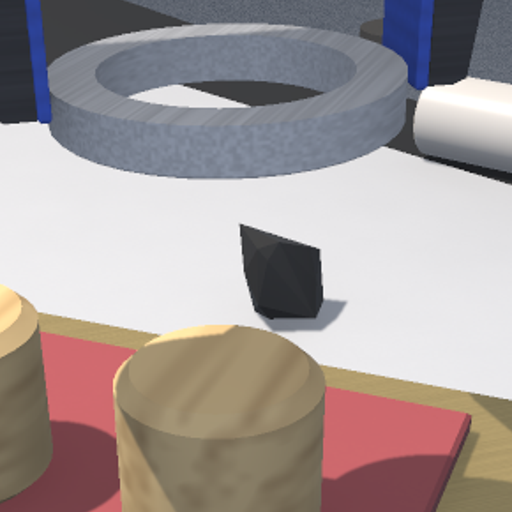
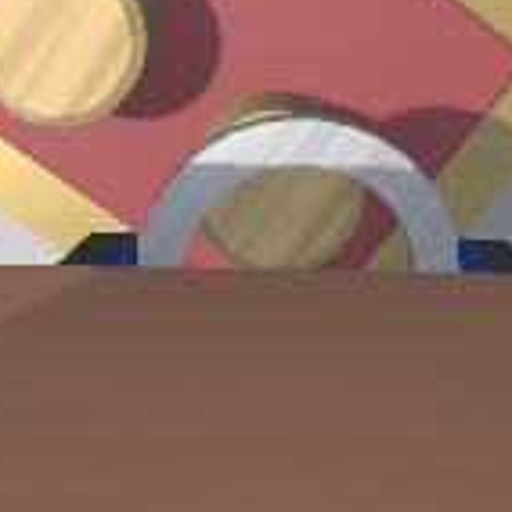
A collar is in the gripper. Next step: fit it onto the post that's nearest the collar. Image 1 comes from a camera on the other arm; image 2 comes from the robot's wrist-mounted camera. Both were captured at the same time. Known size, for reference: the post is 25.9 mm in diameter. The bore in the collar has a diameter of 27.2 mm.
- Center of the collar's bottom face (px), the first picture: x=226, y=116
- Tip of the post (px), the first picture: x=218, y=366
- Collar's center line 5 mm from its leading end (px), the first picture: x=225, y=69
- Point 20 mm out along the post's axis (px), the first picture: x=216, y=210
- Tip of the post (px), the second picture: x=278, y=198
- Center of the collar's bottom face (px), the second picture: x=297, y=265
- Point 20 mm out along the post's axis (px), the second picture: x=283, y=236
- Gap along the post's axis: 30.7 mm
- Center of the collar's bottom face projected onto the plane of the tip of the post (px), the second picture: x=286, y=201
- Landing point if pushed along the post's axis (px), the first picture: x=229, y=367
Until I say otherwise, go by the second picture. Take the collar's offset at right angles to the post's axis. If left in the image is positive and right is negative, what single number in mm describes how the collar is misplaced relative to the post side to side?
-1.2 mm
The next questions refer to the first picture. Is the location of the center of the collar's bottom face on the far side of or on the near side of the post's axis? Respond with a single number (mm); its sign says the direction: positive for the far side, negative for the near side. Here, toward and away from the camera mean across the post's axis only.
-0.2
